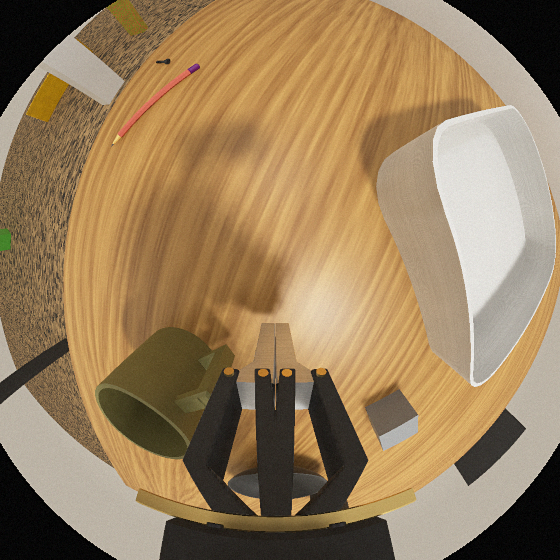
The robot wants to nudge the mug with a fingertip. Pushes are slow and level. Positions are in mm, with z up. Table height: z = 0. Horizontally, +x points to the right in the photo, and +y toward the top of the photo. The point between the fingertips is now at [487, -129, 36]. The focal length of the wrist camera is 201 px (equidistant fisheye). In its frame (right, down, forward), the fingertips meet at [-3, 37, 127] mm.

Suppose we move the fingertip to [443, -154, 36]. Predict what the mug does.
It slides along with almost no turn.

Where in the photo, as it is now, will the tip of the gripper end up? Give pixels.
[214, 366]

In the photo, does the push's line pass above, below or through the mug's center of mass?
Through it

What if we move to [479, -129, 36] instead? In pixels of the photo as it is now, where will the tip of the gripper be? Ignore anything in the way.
[262, 337]

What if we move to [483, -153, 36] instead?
[269, 367]

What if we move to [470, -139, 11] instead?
[253, 333]
